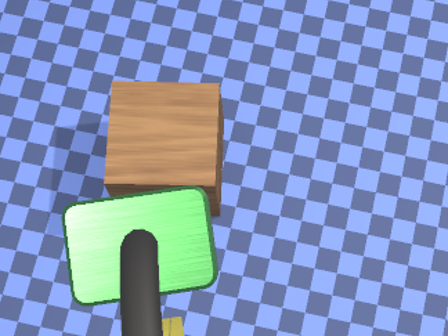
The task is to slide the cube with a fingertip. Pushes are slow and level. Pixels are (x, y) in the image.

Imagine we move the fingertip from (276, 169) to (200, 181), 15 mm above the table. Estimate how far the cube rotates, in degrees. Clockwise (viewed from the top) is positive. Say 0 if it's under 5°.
32
